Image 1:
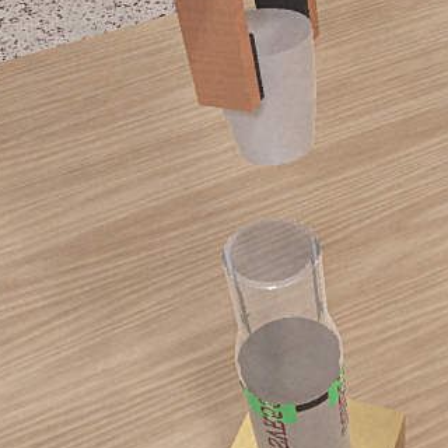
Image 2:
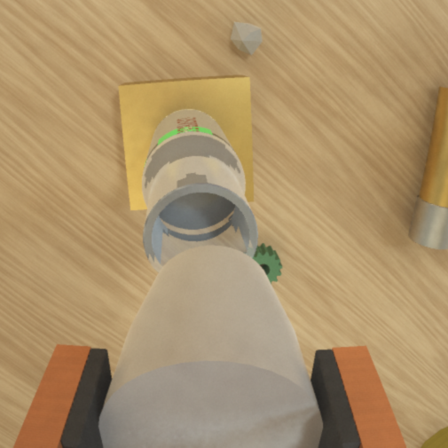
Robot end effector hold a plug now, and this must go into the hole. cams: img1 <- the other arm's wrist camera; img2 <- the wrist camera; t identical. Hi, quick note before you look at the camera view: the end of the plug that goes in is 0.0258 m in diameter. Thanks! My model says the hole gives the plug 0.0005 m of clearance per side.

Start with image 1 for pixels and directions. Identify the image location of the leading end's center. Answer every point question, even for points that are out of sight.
(276, 143)
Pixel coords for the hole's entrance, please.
(271, 250)
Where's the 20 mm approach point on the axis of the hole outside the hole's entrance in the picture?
(263, 204)
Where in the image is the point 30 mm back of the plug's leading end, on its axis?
(258, 41)
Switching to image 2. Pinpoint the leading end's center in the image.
(211, 298)
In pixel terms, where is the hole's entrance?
(200, 239)
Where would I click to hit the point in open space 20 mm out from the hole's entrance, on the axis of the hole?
(205, 272)
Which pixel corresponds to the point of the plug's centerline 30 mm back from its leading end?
(210, 427)
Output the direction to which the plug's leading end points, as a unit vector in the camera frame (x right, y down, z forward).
[0.03, -0.38, 0.92]
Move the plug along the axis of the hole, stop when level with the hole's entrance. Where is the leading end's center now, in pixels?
(199, 214)
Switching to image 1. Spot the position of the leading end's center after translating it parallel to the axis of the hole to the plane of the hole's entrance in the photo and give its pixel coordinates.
(292, 255)
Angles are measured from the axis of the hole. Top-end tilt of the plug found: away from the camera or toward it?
The top end is tilted 6° away from the camera.
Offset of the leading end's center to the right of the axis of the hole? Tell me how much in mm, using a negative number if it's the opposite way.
6.4
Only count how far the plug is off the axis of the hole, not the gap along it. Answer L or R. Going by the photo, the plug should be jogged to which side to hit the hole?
L
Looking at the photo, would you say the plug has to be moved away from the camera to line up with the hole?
Yes
